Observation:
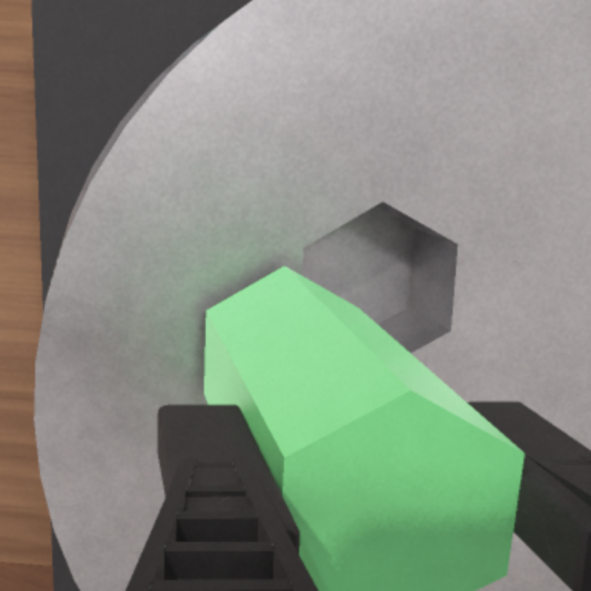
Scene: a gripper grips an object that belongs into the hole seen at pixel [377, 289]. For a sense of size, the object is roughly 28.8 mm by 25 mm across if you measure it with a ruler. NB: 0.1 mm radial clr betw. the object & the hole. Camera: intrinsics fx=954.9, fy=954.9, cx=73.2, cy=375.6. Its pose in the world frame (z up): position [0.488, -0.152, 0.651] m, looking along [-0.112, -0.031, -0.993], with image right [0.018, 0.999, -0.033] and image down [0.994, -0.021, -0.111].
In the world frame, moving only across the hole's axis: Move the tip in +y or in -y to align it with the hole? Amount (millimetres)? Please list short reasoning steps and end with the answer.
Move right ≈ 16.2 mm, along [0.03, 1.00, -0.01]
Move down in the image ≈ -9.9 mm, along [0.93, -0.03, -0.37]
y: 16.2 × 1.0 + -9.9 × -0.03 = 16.5 mm
So: +y, 16.5 mm
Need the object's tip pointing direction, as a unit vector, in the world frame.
[-0.42, -0.03, -0.91]
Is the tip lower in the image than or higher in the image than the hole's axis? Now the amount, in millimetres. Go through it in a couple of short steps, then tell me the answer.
Tip at [280, 351], hole at [377, 289]
Gap along the axis ≈ 3.0 mm
Pushed straight in, it lands at [276, 347]
Its miss has a component of 57.8 px down in the image
Scale that way ≈ 5.85 px/mm
Offset = 57.8 / 5.85 = 9.9 mm
So: Lower, 9.9 mm
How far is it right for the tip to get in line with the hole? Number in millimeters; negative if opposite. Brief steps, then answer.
Tip at [280, 351], hole at [377, 289]
Gap along the axis ≈ 3.0 mm
Pushed straight in, it lands at [276, 347]
Its miss has a component of 96.9 px left
Scale that way ≈ 5.99 px/mm
Offset = 96.9 / 5.99 = 16.2 mm
So: 16.2
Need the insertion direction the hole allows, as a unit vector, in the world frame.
[-0.37, 0.00, -0.93]
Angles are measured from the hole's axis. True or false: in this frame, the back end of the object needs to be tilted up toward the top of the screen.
True
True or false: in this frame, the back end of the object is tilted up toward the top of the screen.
False
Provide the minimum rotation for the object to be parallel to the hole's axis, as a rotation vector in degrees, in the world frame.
[1, -3, -1]
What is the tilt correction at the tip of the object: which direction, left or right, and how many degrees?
Right, 2°
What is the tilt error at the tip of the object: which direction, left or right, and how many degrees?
Left, 2°
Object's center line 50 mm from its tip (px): [369, 476]
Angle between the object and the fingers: 4 deg
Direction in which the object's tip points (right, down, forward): [0.00, -0.32, 0.95]
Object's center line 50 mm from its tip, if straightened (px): [359, 454]
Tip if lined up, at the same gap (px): [383, 293]
